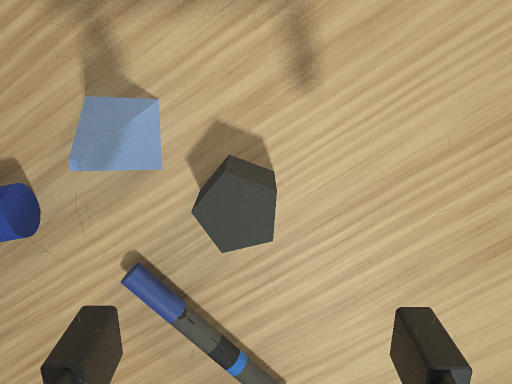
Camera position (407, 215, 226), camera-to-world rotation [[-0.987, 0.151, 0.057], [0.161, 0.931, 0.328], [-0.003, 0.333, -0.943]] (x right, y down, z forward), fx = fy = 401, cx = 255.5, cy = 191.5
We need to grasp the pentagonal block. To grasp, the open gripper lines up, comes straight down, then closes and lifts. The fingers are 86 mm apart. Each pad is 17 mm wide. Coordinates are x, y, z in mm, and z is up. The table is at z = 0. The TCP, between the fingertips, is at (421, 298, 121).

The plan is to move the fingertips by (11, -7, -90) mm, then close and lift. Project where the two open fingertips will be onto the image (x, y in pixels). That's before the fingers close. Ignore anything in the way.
(151, 209) and (314, 209)

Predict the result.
It's held firmly, and lifts cleanly.

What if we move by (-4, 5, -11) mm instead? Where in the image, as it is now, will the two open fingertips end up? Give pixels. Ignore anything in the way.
(145, 319) and (394, 321)

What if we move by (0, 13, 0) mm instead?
(131, 364) and (394, 365)
